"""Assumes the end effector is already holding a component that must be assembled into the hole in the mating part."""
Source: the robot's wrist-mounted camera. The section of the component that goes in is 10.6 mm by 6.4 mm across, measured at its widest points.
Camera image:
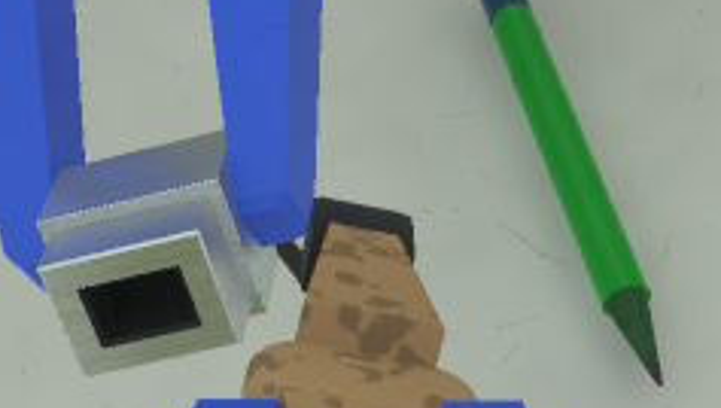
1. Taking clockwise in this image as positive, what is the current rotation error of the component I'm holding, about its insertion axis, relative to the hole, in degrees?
+29°
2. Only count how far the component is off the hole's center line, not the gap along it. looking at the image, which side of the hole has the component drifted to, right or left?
right
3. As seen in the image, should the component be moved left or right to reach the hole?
Left
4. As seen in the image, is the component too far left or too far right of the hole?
Too far right
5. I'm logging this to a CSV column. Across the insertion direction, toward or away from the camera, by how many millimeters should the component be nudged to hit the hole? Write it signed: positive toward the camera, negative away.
-19.7
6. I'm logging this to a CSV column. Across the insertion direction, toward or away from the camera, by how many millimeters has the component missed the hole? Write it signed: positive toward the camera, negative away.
19.7
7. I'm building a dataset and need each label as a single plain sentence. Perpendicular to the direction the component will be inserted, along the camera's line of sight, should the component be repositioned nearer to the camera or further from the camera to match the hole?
It should be repositioned further from the camera.
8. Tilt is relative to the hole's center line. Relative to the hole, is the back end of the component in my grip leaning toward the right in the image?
Yes
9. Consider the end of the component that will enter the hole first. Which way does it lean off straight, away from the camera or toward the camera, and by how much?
Away from the camera, 2°
